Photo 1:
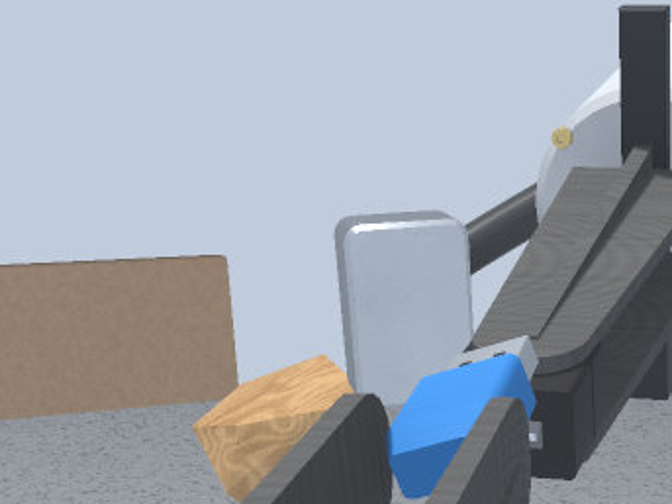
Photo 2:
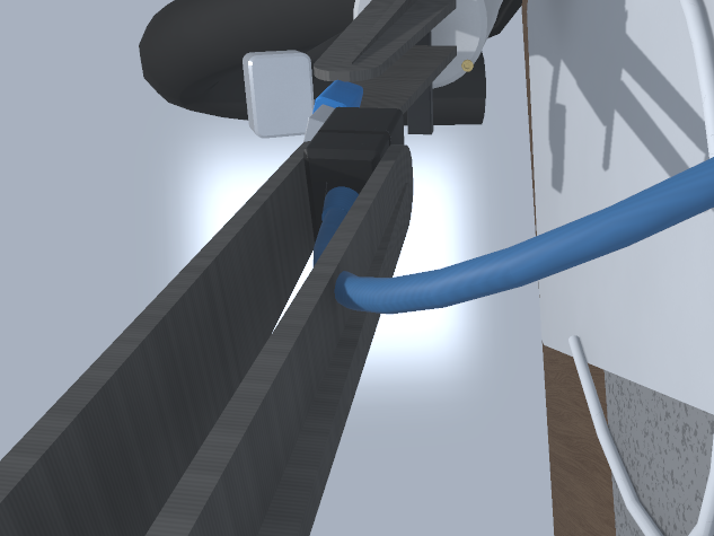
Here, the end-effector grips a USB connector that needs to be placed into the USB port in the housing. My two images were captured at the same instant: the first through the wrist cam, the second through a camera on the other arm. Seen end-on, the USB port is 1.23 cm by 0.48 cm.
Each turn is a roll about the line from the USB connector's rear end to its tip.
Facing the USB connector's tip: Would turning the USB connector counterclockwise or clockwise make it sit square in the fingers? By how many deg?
17° counterclockwise
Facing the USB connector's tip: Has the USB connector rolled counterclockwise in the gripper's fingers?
no
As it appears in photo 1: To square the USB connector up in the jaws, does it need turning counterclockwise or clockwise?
clockwise
